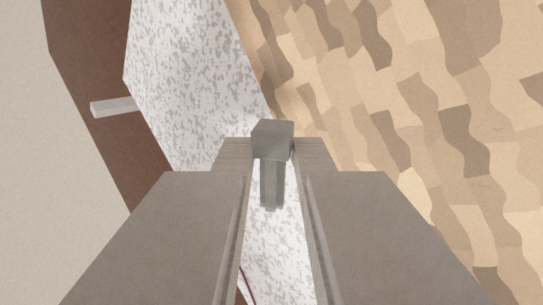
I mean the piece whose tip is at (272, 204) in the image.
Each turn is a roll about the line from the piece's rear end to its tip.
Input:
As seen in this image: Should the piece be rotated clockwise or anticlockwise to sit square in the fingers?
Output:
Anticlockwise
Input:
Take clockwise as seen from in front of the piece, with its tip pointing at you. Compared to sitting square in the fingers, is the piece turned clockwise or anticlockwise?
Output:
Anticlockwise
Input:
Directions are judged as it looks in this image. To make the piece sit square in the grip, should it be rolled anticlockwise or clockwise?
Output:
Anticlockwise
